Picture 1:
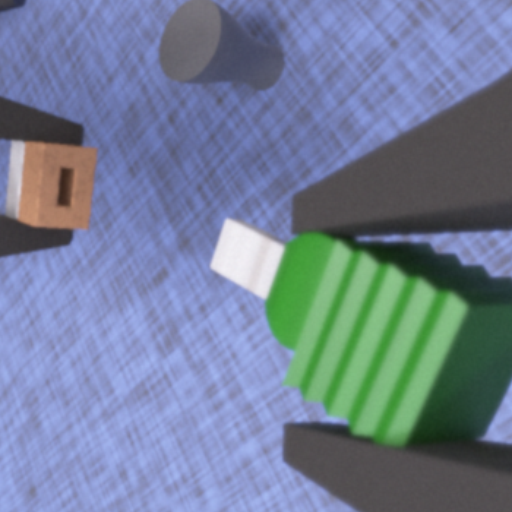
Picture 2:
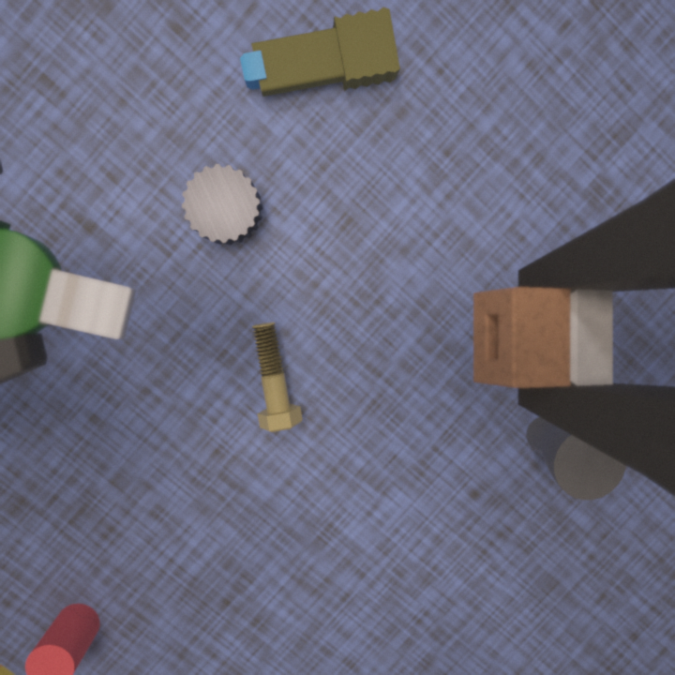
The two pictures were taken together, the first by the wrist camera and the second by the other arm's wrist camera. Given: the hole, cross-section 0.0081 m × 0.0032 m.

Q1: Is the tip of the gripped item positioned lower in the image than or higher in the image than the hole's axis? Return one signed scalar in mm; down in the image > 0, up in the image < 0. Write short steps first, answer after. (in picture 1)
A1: Tip at (224, 243), hole at (66, 187)
Gap along the axis ≈ 62.6 mm
Pushed straight in, it lands at (71, 204)
Its miss has a component of 15.2 px down in the image
Scale that way ≈ 4.74 px/mm
Offset = 15.2 / 4.74 = 3.2 mm
Answer: +3.2
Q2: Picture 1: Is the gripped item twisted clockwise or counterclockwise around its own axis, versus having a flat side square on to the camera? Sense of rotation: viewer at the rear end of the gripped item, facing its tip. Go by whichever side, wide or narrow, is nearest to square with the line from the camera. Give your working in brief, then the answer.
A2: Across its tip, its midline runs from (216, 267) to (232, 218)
Square to the camera, that would run from (211, 266) to (238, 219)
So it's rolled about 18° counterclockwise
Answer: Counterclockwise
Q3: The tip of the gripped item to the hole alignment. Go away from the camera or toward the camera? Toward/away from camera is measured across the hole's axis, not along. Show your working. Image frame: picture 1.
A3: Picture 1: tip at (224, 243), hole at (66, 187)
Picture 2: tip at (127, 314), hole at (491, 337)
Let g be the gap along the axis, d the offset away from picture 1's camera, and s the offset downward in picture 1
s ≈ 3.2 mm
In picture 1 it looks 24.2 mm out along the axis: 0.36 g + 0.93 d - 0.02 s = 24.2
In picture 2 it looks 51.8 mm out along the axis: 0.81 g + 0.58 d - 0.08 s = 51.8
Solving: g = 63.1 mm, d = 1.7 mm
Answer: Toward
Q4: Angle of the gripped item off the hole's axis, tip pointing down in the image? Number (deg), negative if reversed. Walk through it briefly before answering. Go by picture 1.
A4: Tip at (224, 243)
30 mm back along its center line: (397, 335)
If it were straight, that would be at (364, 278)
The difference has a component of 49.5 px down in the image
At about 8.69 px/mm, that's 49.5 / 8.69 = 5.7 mm
Its rear end leans asin(5.7 / 30) = 11° that way, so its tip points up in the image
Answer: -11
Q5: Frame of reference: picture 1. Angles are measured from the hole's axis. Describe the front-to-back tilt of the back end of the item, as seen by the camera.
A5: Leaning away from the camera
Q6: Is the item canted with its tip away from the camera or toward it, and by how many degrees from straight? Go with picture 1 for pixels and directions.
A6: Tip toward the camera, 17°
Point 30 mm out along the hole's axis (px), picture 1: (125, 199)
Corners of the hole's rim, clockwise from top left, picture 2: (486, 315), (496, 315), (496, 359), (486, 359)
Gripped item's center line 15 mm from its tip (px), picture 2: (24, 290)
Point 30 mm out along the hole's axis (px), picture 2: (338, 337)
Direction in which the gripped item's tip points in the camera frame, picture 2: [0.97, 0.23, 0.08]
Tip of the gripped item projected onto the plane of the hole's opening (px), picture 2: (486, 318)
